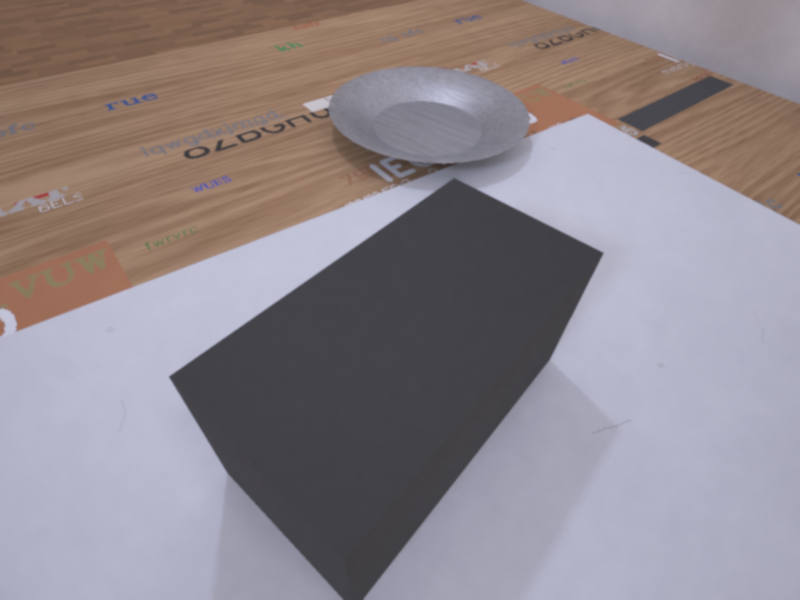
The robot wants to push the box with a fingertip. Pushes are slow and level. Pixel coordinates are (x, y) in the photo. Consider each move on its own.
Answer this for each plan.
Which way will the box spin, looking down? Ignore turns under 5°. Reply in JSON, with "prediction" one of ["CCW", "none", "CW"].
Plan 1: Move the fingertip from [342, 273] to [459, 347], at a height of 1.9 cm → {"prediction": "CW"}
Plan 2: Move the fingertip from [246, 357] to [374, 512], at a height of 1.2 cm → {"prediction": "CCW"}
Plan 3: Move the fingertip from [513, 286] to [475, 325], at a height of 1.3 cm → {"prediction": "none"}
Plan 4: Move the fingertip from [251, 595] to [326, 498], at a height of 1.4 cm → {"prediction": "none"}
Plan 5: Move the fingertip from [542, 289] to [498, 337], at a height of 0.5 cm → {"prediction": "none"}
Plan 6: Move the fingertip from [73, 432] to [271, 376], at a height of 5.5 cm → {"prediction": "none"}
